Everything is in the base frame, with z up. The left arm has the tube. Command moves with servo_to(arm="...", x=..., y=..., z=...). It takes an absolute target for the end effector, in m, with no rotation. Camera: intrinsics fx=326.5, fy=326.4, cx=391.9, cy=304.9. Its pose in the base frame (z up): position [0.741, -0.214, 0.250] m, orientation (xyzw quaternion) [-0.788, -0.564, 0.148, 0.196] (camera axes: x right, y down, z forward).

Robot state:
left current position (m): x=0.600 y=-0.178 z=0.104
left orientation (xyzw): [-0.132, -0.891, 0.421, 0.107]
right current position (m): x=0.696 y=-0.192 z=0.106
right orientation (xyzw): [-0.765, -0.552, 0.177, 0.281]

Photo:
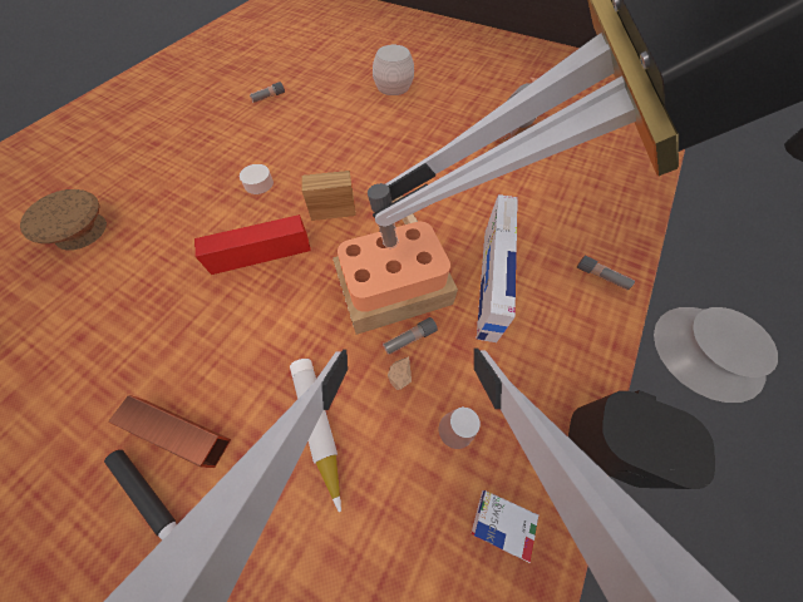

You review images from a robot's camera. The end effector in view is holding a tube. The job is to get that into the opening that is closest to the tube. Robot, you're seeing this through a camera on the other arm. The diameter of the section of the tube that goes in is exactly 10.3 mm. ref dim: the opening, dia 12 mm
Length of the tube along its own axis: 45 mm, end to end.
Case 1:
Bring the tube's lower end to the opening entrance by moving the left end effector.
servo_to(arm="left", x=0.600, y=-0.177, z=0.077)
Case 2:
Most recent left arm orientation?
[-0.132, -0.891, 0.421, 0.107]
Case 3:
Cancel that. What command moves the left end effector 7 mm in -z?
servo_to(arm="left", x=0.600, y=-0.178, z=0.097)
